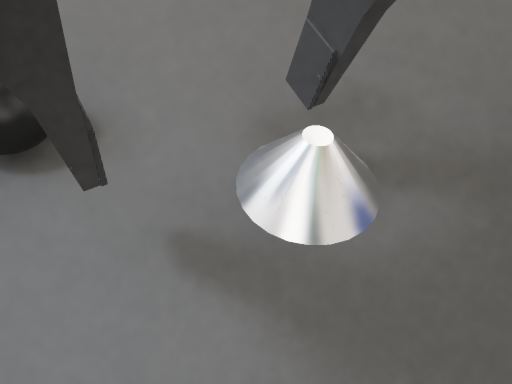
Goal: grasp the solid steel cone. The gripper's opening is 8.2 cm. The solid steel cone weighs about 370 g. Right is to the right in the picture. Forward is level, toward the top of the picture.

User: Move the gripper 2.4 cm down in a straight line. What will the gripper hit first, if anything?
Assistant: The solid steel cone
